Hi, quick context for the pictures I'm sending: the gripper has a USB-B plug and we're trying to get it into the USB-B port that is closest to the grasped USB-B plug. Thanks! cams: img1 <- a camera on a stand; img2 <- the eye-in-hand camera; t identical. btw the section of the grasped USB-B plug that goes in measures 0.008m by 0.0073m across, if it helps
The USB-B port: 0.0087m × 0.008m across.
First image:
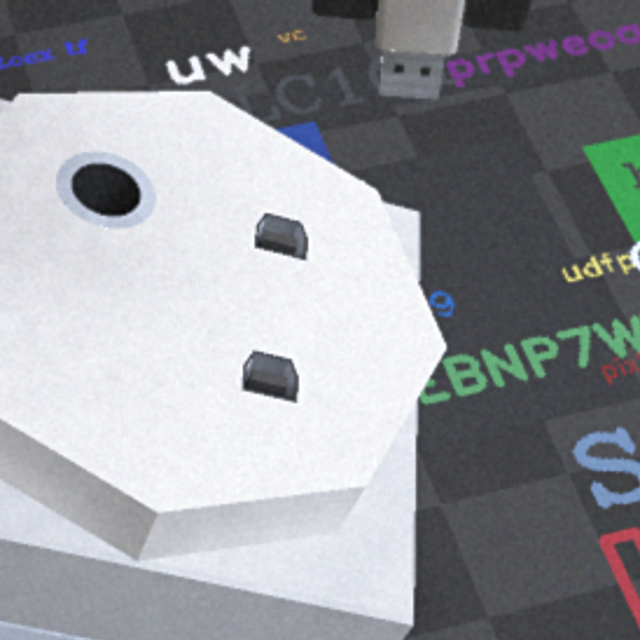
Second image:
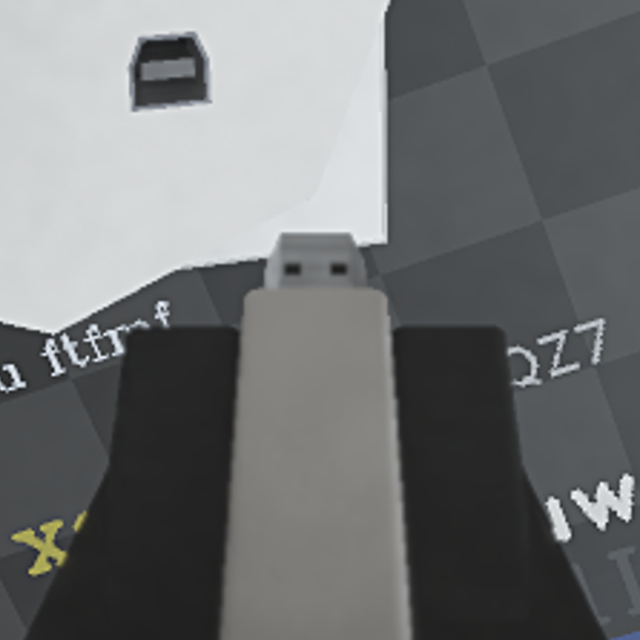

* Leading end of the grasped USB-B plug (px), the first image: [410, 76]
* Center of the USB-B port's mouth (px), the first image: [271, 375]
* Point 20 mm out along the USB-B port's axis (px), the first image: [307, 299]
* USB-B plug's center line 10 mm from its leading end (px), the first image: [416, 25]
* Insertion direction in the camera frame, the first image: [-0.29, 0.50, 0.81]
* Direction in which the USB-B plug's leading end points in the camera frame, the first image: [-0.01, 0.38, 0.92]
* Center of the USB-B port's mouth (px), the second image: [169, 71]
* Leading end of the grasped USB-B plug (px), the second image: [315, 268]
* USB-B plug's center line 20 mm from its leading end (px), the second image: [315, 425]
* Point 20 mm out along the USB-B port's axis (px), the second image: [203, 119]
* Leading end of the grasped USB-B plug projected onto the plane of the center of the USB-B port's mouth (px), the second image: [168, 60]
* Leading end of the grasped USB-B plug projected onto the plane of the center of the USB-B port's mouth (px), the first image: [271, 369]
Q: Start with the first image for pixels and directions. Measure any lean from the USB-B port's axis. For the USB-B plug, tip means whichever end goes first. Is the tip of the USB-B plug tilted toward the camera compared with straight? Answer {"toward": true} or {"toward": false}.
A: {"toward": false}
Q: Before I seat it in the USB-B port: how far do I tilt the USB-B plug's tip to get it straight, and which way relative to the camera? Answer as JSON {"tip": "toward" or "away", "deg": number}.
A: {"tip": "toward", "deg": 14.5}
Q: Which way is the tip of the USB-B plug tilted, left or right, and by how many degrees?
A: Right, 12.0 degrees
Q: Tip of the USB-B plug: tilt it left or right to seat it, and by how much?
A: Left by 12.0°
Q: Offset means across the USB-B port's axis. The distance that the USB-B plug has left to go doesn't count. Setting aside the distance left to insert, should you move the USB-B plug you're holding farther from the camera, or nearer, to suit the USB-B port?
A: Nearer
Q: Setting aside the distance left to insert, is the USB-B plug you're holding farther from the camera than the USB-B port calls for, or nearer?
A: Farther
